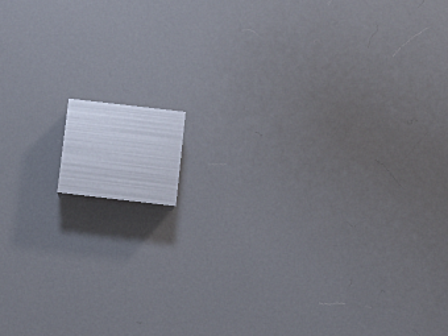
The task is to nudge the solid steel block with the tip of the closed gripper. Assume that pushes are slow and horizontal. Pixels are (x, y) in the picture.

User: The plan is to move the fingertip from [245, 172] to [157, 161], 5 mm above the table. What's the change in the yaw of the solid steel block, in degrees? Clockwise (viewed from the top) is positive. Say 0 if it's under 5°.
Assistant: 0

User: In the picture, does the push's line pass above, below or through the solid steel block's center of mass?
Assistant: Through it

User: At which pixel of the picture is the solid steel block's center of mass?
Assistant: [120, 155]
